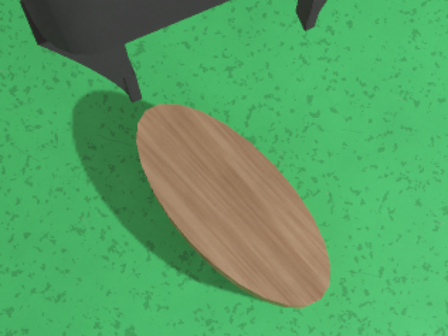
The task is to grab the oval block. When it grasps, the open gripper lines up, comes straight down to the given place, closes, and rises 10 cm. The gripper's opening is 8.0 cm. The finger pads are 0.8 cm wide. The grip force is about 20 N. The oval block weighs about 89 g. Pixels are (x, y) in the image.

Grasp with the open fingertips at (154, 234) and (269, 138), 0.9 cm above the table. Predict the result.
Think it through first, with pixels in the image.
Way in: clear.
The fingers overlap it by 1.5 cm from their tips.
Width at the pads: 5.6 cm
Once gripped, the pads press on it head-on.
Weight: about 89 g
Center of mass: (232, 207), 1.6 cm horizontally from the middle of where it's gripped
The pads can hold that.
Answer: It's held firmly, and lifts cleanly.
